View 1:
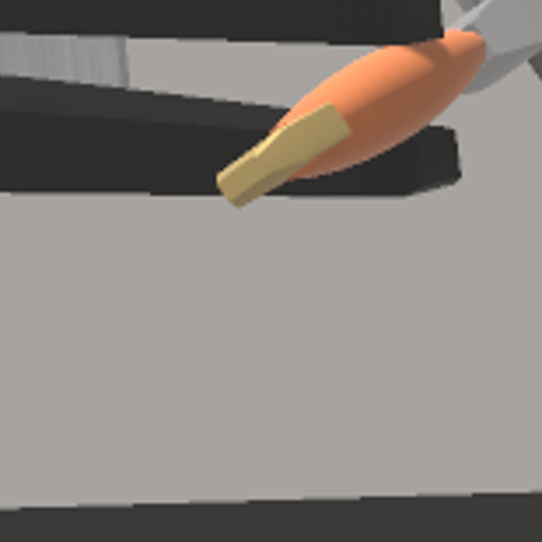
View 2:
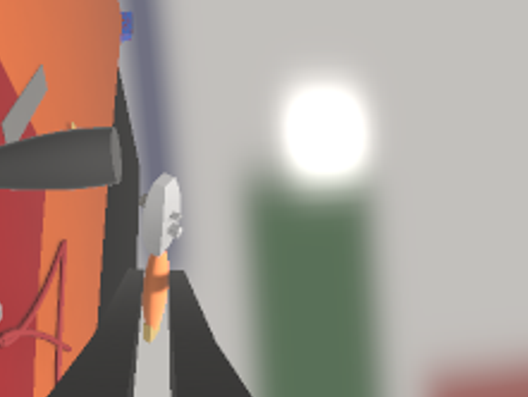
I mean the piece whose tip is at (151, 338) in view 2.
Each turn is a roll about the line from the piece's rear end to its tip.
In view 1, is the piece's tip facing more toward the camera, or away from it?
Toward

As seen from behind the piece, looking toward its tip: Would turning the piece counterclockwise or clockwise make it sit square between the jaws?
Counterclockwise
